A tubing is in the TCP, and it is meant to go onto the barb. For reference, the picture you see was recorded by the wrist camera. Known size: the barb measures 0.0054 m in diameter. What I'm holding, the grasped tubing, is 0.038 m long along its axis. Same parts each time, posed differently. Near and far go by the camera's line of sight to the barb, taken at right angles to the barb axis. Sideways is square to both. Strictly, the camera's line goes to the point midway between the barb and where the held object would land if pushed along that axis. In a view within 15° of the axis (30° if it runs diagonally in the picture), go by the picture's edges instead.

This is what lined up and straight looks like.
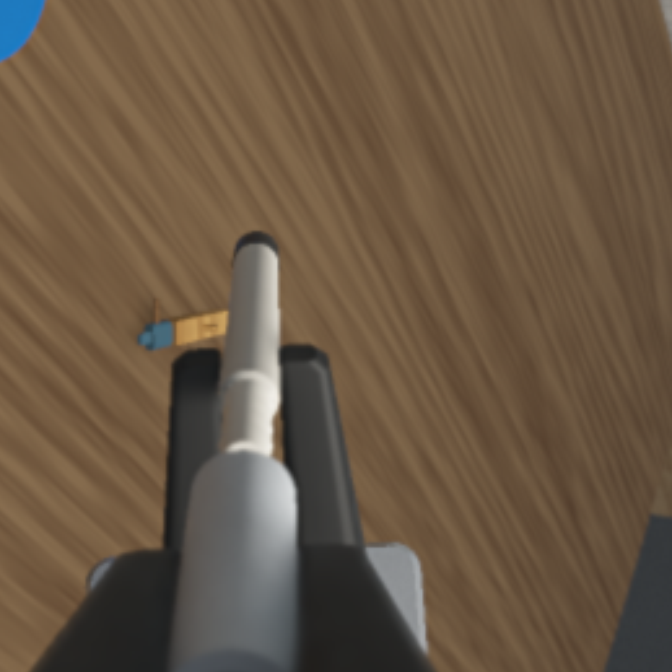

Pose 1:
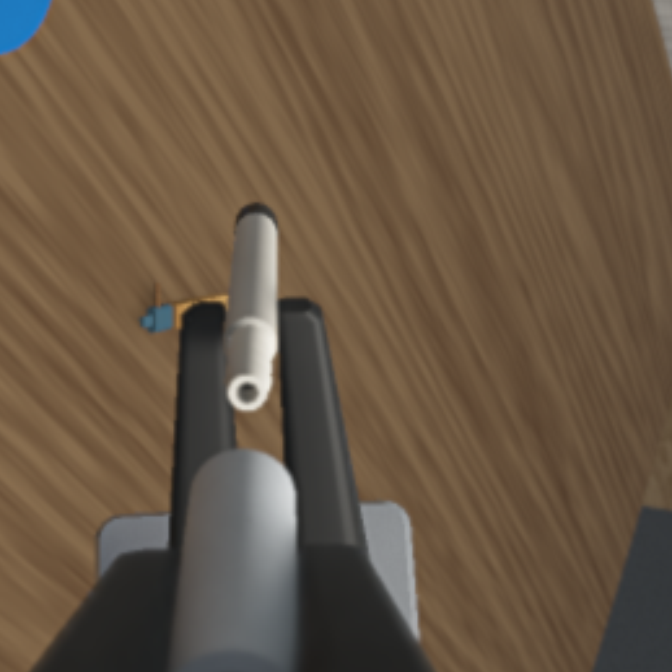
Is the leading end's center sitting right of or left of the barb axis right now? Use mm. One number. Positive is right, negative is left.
0.0
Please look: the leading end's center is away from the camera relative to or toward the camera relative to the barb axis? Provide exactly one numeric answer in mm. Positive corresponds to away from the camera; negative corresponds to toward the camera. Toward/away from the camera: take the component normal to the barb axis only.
0.0
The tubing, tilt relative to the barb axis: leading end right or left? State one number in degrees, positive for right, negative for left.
0.0
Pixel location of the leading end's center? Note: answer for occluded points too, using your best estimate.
(242, 496)
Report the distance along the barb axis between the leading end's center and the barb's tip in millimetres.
29.1 mm

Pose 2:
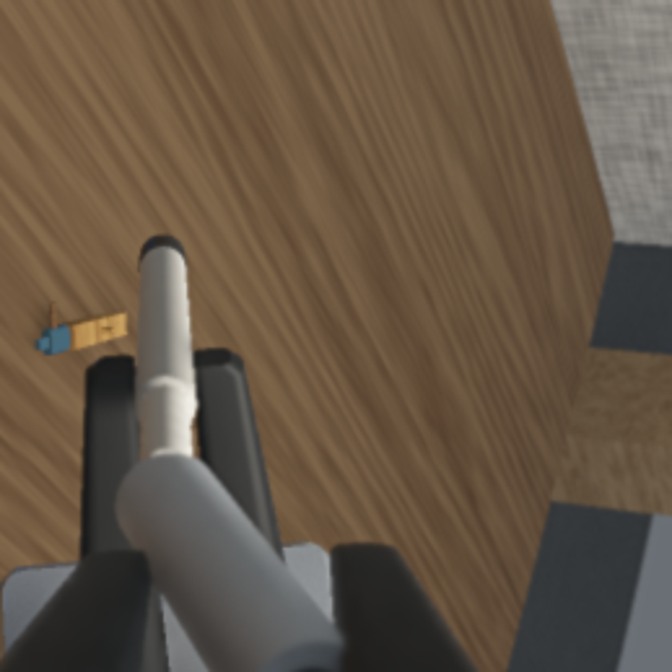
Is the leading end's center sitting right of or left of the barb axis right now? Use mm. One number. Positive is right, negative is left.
-0.2
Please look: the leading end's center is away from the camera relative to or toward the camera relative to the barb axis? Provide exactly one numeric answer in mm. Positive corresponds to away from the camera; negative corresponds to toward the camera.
0.0
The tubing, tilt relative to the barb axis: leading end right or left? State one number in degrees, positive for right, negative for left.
-15.0
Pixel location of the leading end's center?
(165, 499)
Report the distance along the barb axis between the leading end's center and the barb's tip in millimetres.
7.5 mm

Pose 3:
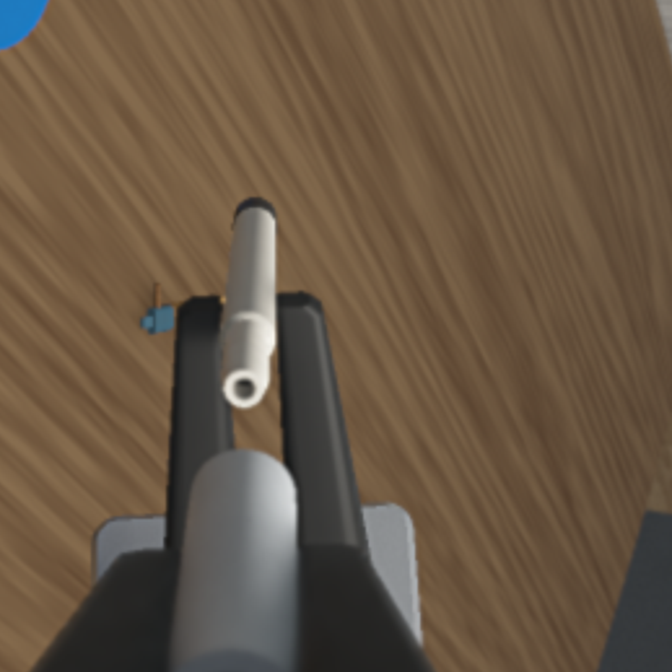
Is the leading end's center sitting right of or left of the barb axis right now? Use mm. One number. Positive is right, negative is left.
0.5
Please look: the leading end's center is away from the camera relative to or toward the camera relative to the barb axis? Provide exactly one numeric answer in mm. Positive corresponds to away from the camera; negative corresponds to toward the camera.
2.5
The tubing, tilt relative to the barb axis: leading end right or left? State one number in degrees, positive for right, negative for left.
0.0
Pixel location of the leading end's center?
(243, 496)
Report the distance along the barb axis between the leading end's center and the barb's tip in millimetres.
23.7 mm

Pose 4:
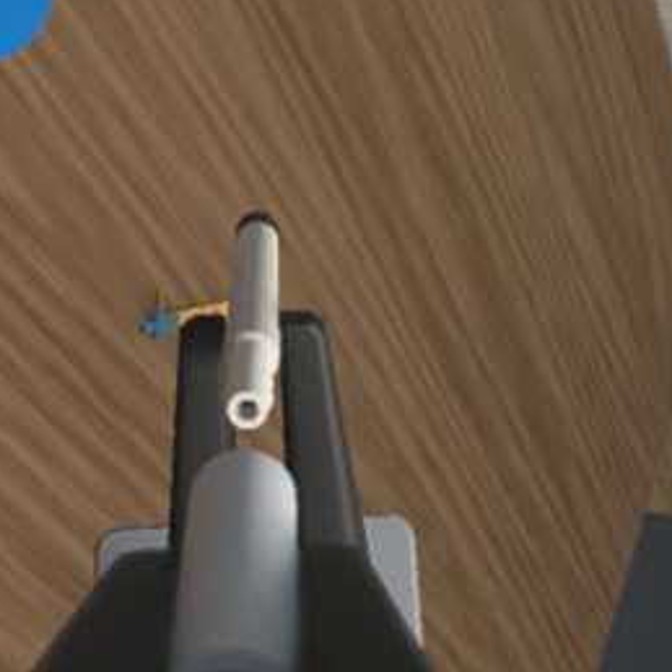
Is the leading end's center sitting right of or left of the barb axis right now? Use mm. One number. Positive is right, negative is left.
0.0
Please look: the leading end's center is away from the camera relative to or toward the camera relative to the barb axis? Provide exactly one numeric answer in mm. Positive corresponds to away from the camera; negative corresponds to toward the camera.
0.1
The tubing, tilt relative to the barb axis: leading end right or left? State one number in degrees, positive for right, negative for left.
0.0
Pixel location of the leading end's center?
(243, 496)
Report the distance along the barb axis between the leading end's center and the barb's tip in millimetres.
23.4 mm

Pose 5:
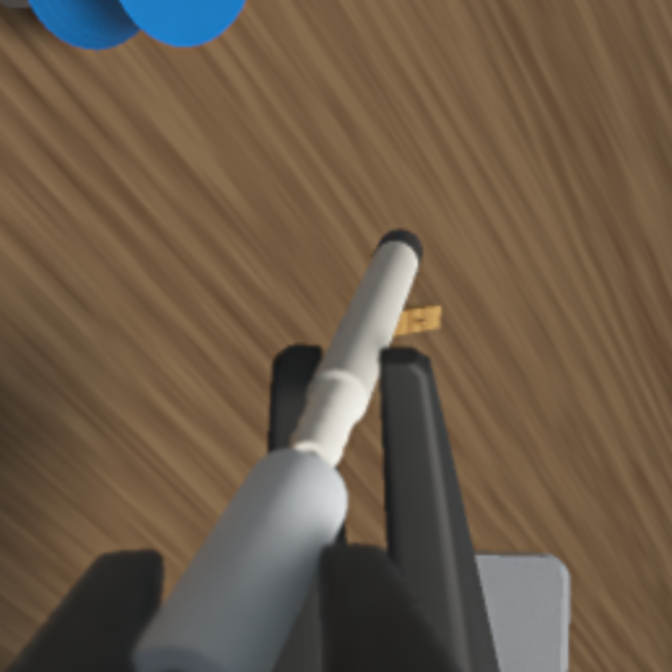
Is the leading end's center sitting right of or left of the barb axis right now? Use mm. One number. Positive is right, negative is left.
0.1
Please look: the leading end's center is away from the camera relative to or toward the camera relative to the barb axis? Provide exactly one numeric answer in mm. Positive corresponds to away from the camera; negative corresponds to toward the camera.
0.1
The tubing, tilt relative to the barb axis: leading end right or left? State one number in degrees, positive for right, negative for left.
2.8
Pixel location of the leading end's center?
(296, 495)
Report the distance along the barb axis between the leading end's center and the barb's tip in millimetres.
8.0 mm

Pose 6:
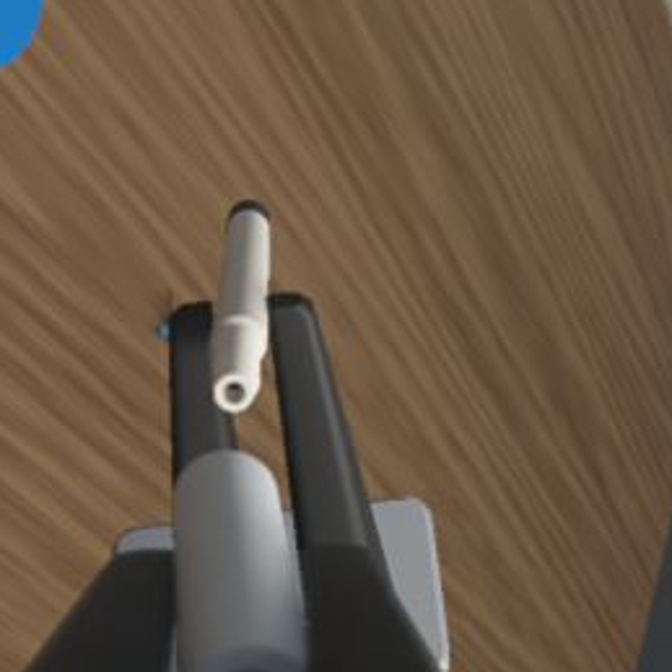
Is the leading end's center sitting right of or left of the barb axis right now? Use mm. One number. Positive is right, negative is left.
0.0
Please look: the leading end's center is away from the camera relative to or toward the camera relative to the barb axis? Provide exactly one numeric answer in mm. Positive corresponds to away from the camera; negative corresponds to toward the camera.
2.2
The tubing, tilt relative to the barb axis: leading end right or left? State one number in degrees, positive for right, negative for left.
-4.5
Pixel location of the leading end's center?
(225, 497)
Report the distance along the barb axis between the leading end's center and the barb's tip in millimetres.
23.6 mm

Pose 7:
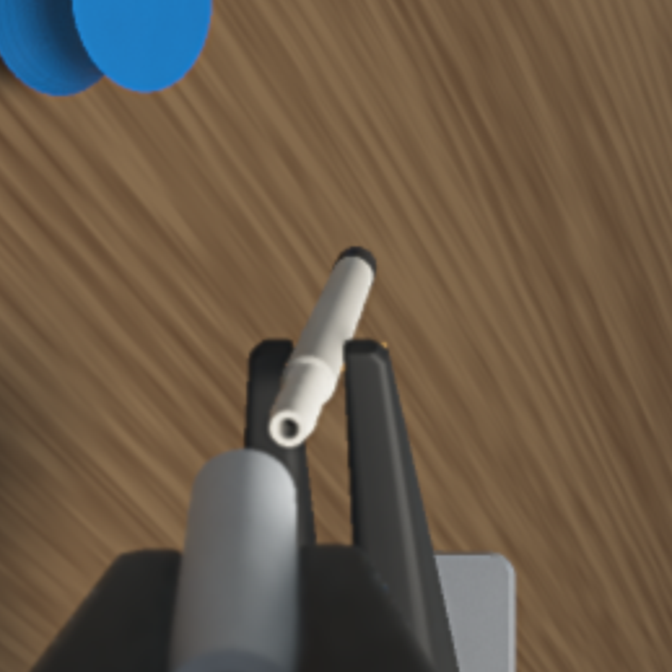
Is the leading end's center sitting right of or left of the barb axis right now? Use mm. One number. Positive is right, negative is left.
-1.6
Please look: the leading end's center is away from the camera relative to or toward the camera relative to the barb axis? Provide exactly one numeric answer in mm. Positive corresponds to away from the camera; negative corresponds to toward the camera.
-3.2
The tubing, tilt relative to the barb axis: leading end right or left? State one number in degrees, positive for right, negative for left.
-8.2
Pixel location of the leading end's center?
(243, 496)
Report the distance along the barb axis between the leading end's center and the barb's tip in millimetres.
30.4 mm
